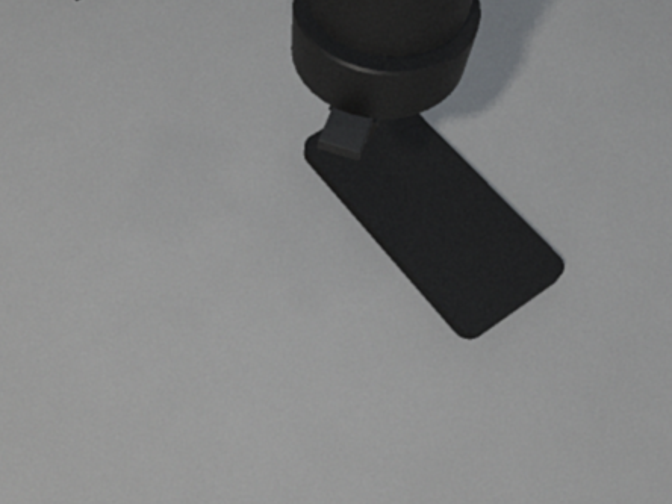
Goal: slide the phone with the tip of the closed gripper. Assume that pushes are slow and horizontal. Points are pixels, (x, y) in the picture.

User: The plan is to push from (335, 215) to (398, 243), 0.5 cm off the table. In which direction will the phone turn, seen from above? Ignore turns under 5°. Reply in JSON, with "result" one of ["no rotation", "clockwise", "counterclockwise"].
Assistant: {"result": "counterclockwise"}
